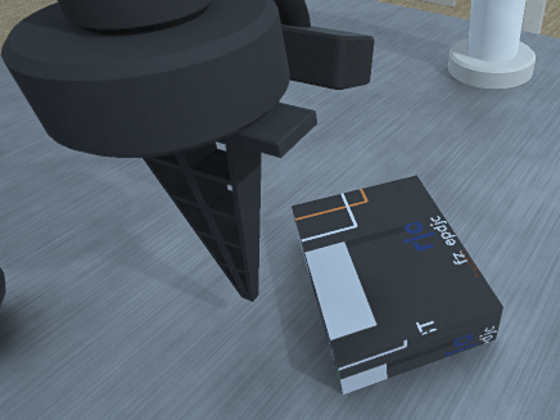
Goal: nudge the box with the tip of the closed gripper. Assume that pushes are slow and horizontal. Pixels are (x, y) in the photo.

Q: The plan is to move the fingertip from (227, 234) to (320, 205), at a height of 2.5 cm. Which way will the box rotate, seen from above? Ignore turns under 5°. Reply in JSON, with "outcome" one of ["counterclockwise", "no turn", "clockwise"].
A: {"outcome": "clockwise"}
